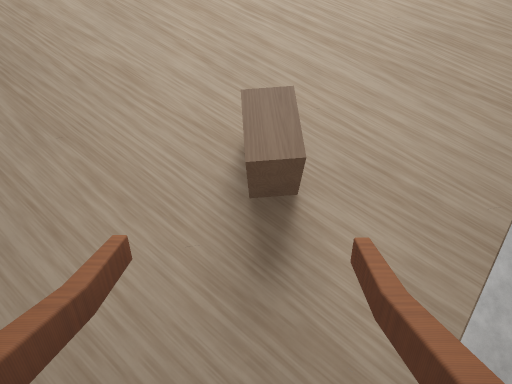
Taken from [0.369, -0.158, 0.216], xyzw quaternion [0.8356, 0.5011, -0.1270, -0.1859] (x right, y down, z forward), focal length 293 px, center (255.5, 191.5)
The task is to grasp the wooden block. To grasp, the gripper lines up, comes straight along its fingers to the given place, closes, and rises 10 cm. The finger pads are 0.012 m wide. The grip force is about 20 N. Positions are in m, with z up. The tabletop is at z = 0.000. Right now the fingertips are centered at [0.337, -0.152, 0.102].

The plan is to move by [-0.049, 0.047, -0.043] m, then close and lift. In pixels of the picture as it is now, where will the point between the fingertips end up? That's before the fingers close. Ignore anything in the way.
[276, 164]

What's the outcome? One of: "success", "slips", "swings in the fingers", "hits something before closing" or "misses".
misses

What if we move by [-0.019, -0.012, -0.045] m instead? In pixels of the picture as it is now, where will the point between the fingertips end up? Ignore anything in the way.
[211, 251]

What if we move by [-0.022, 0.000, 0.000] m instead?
[216, 204]
